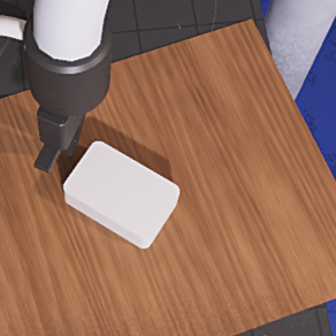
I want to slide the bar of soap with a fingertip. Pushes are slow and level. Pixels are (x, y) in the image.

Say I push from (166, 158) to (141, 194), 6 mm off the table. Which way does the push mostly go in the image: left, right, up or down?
down

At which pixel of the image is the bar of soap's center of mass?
(120, 194)

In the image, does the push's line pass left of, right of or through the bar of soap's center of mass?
Right of it

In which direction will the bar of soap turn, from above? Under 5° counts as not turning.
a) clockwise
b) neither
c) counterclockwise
a
